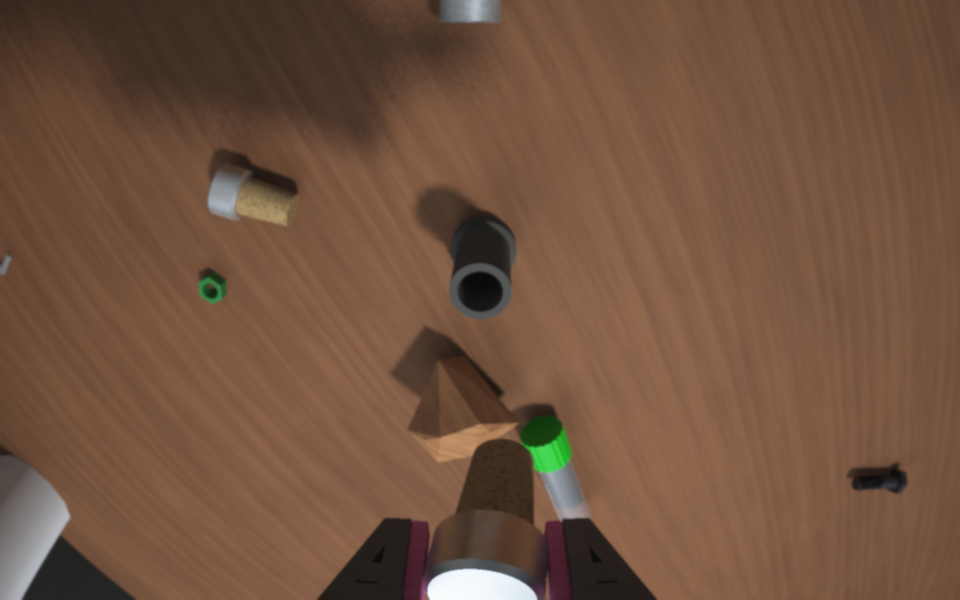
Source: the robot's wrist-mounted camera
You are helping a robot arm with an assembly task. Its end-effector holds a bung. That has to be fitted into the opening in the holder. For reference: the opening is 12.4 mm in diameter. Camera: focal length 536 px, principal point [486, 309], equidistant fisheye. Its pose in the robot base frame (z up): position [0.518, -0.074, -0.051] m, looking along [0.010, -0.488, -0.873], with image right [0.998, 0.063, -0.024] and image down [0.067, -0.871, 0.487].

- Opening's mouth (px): [480, 291]
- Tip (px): [503, 461]
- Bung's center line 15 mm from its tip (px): [492, 530]
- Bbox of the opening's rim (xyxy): [457, 271, 503, 311]
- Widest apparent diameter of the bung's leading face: 61 px
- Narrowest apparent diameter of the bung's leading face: 42 px
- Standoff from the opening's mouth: 63.4 mm
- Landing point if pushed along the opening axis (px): [502, 290]
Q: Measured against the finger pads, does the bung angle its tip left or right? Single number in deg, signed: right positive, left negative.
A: 7
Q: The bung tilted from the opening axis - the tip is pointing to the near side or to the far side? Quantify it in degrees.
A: 0°
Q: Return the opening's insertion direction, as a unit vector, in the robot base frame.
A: [0.00, 0.00, -1.00]
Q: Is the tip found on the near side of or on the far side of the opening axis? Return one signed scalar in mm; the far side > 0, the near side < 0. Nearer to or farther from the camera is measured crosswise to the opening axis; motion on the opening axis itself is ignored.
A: -0.7
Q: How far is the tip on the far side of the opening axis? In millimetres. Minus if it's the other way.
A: -0.7
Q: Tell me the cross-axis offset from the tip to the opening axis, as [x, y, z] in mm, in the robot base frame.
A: [-6.0, -0.9, 0.0]
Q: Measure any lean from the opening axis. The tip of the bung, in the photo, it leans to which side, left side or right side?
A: right
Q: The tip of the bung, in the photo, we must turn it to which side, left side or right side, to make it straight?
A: left
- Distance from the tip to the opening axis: 6.1 mm
